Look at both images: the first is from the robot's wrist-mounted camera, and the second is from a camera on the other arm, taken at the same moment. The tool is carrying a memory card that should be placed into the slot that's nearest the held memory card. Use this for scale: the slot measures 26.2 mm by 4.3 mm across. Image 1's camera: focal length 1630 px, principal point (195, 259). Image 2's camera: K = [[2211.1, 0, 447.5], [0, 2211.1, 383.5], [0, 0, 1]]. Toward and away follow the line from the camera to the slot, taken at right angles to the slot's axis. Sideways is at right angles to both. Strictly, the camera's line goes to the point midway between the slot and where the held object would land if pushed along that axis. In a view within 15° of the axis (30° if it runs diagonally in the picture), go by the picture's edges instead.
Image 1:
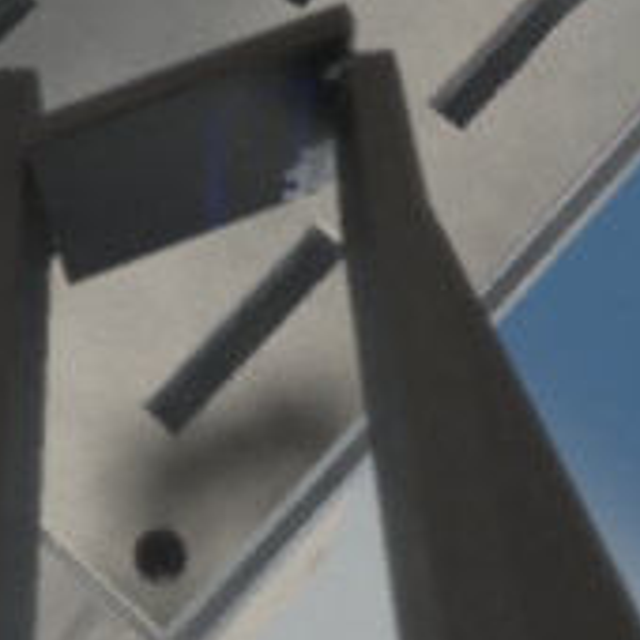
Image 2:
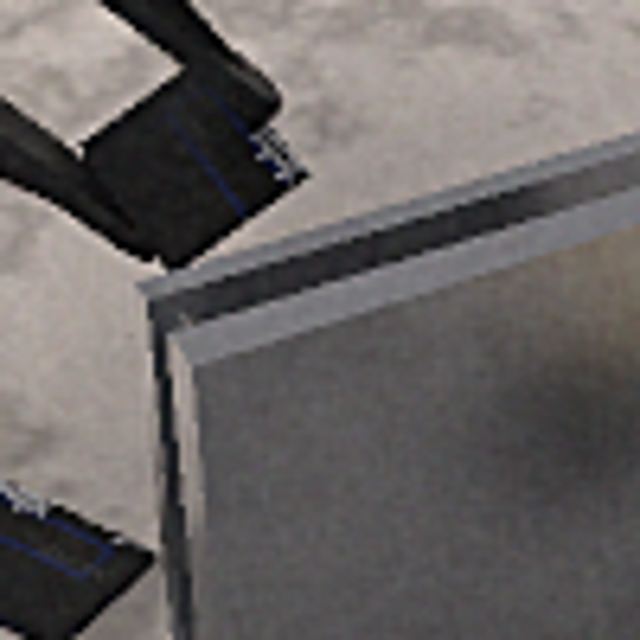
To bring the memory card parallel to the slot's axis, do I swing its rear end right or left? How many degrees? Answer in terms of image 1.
Left, 3 deg
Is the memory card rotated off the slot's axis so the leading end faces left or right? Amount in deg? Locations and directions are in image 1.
Left, 3 deg
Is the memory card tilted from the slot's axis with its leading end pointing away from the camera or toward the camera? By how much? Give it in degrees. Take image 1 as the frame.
Away, 4 deg
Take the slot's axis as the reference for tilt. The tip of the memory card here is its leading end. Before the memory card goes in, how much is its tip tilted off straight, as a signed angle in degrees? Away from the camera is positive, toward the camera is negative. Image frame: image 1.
+4°
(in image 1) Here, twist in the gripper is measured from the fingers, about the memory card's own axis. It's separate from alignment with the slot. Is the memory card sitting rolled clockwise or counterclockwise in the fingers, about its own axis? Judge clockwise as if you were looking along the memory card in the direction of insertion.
Counterclockwise
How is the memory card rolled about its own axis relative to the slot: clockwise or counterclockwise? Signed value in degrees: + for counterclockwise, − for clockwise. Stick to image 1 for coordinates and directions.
-26
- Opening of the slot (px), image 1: (247, 325)
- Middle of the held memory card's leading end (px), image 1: (195, 226)
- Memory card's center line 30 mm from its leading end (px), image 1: (188, 85)
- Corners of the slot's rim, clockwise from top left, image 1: (316, 223), (347, 248), (176, 431), (145, 404)
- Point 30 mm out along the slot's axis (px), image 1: (233, 208)
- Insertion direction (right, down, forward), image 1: [0.07, 0.37, 0.93]
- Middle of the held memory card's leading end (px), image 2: (239, 223)
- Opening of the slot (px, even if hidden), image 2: (348, 313)
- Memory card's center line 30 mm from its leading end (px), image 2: (151, 108)
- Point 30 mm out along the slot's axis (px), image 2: (252, 200)
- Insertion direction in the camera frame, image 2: [0.48, 0.55, -0.69]
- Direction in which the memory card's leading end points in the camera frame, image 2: [0.49, 0.61, -0.62]
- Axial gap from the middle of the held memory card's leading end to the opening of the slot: 28 mm
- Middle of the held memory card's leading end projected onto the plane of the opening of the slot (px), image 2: (329, 331)
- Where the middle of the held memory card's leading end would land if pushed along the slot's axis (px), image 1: (215, 333)
